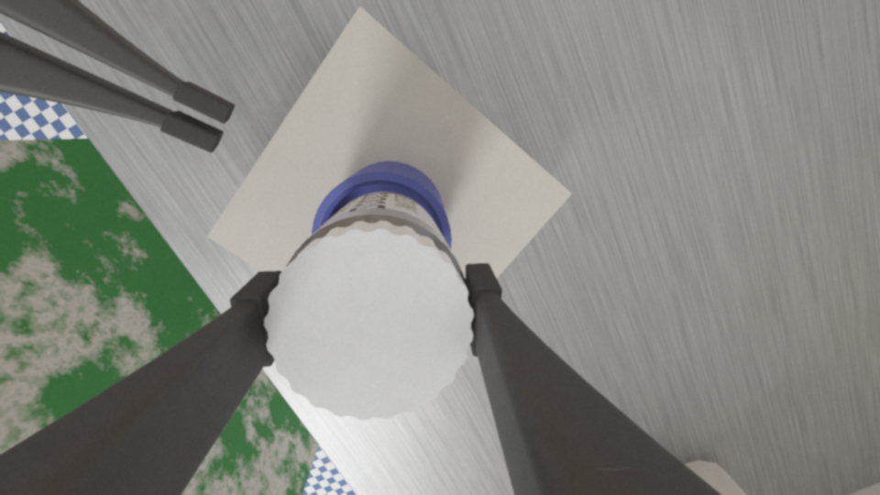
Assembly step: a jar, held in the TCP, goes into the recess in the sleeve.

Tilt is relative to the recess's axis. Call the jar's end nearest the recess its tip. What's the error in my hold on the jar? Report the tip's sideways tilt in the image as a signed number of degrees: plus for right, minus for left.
-1.6°

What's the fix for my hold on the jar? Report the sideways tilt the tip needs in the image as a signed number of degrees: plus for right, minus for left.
1.6°

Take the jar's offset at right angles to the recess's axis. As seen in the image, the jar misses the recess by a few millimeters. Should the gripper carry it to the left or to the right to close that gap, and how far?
To the left, 1.6 mm

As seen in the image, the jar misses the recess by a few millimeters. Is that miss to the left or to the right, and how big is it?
To the right, 1.6 mm

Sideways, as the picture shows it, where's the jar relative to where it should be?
Too far right

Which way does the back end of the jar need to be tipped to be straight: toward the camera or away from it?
The back end needs to be tipped away from the camera.

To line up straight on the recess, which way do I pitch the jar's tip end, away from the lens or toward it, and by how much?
Toward the lens, 5.0°

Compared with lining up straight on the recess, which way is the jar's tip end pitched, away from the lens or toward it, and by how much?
Away from the lens, 5.0°
